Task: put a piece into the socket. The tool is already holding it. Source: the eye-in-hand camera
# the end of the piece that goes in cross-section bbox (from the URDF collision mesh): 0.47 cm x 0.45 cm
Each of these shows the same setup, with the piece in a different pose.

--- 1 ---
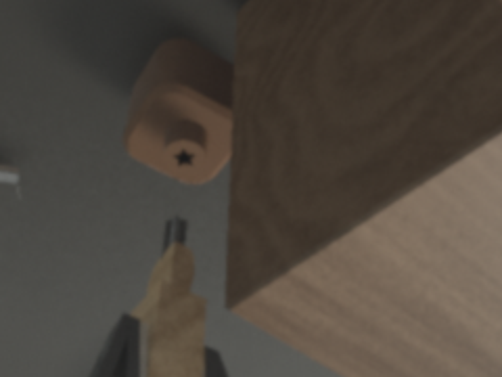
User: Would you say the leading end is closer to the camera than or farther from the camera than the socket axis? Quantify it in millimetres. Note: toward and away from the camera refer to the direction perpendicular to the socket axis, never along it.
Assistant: 0 mm
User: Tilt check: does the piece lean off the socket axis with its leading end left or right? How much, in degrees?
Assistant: 0.0°

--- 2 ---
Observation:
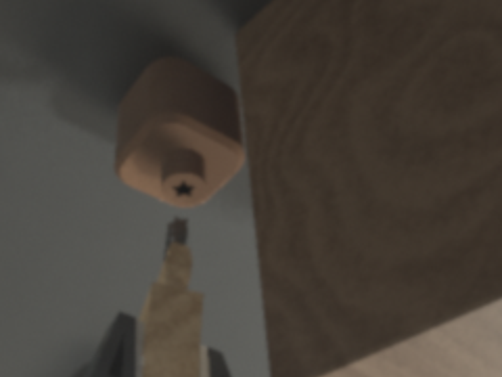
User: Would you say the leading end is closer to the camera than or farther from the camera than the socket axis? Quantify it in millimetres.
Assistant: 1 mm closer
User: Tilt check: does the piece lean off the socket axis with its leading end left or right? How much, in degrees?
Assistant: 5.0° right

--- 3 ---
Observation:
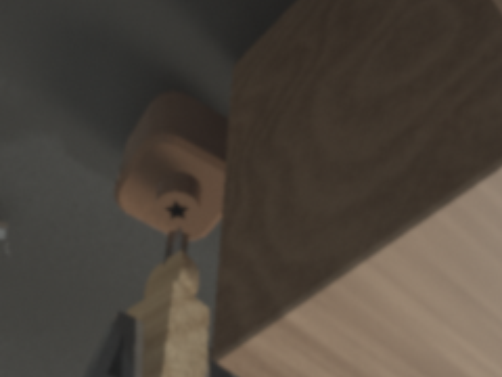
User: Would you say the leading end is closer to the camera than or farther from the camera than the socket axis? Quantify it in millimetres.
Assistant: 1 mm farther
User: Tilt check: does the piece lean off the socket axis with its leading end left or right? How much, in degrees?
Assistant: 0.6° left

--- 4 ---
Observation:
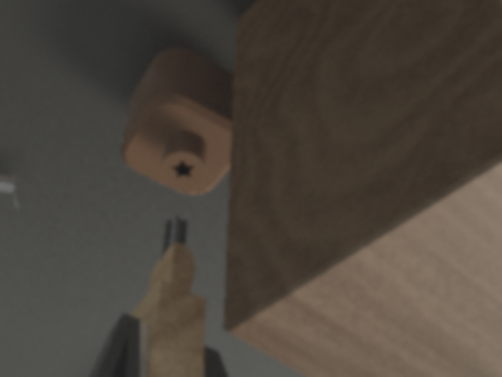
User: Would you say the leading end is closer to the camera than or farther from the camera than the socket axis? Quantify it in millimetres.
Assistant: 0 mm
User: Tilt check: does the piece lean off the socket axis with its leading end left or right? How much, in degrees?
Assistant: 0.0°

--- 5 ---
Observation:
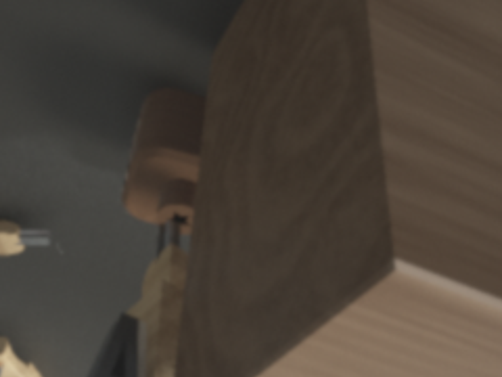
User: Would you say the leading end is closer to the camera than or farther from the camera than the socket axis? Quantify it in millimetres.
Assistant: 4 mm closer
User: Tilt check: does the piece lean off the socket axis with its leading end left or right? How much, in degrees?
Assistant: 3.0° left

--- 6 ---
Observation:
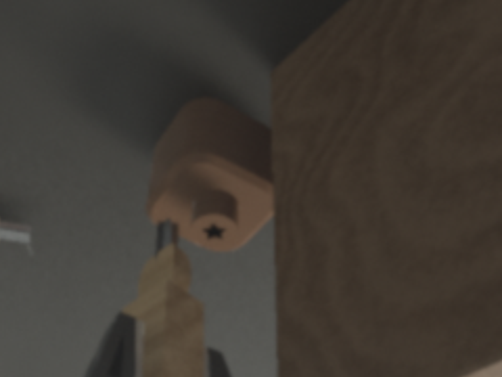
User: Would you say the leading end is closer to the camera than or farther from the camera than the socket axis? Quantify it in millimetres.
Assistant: 1 mm closer
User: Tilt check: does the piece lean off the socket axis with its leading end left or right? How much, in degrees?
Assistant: 2.6° left

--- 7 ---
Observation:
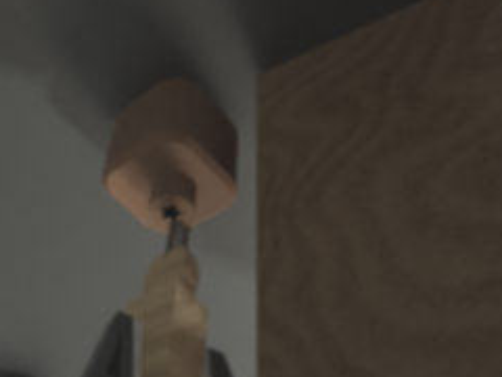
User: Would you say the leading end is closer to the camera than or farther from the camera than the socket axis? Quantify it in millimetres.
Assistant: 1 mm farther
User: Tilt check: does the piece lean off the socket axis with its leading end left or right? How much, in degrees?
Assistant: 1.5° right

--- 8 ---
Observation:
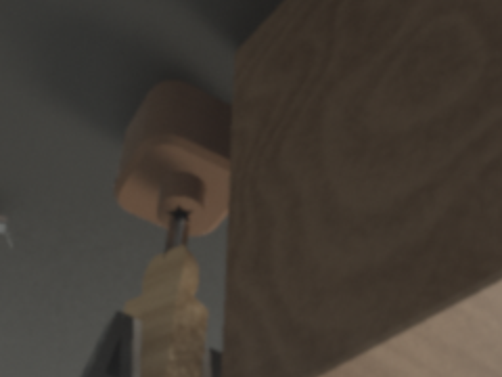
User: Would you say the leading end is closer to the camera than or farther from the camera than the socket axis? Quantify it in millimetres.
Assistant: 2 mm farther
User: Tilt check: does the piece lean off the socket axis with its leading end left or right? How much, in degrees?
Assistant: 1.3° right
